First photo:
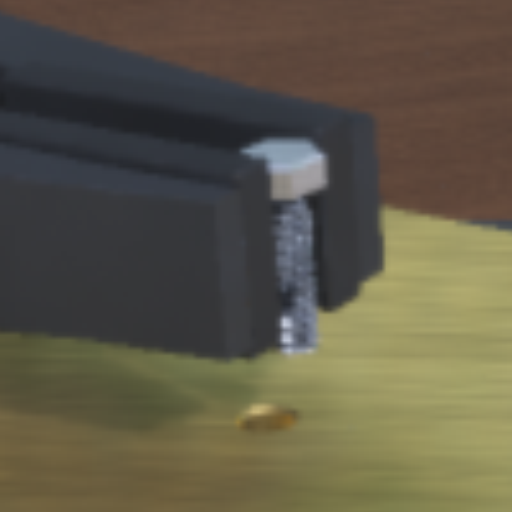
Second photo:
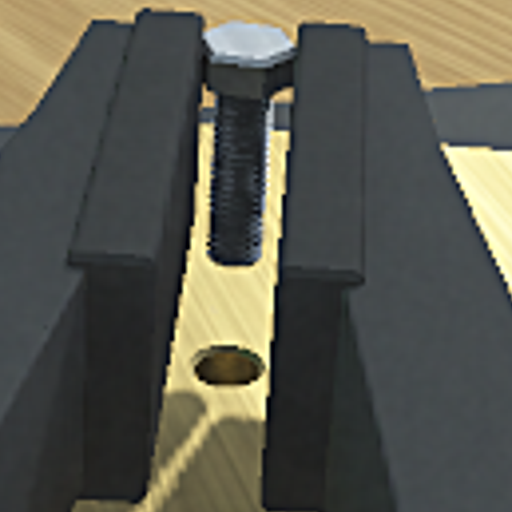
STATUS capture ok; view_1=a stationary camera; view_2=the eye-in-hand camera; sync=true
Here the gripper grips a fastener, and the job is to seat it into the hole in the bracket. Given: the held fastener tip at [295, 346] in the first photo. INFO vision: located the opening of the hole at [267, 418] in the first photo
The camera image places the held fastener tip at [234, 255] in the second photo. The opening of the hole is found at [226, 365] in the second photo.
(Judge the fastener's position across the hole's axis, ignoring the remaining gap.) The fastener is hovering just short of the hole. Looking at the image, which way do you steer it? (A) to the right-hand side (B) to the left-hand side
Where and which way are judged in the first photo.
B
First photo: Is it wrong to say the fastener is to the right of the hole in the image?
No
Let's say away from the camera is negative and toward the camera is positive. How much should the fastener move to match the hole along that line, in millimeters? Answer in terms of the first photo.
-2.5 mm
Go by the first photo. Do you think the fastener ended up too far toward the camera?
Yes
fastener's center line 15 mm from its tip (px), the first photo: [283, 205]
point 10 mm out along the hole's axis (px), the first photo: [259, 327]
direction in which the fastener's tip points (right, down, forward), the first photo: [0.10, 0.88, 0.46]
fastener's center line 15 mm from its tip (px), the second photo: [243, 100]
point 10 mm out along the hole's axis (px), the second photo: [232, 266]
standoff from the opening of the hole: 8.7 mm
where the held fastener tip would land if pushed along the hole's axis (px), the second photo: [229, 339]
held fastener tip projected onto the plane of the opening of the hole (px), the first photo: [301, 425]
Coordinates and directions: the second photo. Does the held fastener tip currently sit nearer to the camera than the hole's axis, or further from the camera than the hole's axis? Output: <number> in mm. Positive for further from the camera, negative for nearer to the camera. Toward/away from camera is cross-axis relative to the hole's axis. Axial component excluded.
4.2
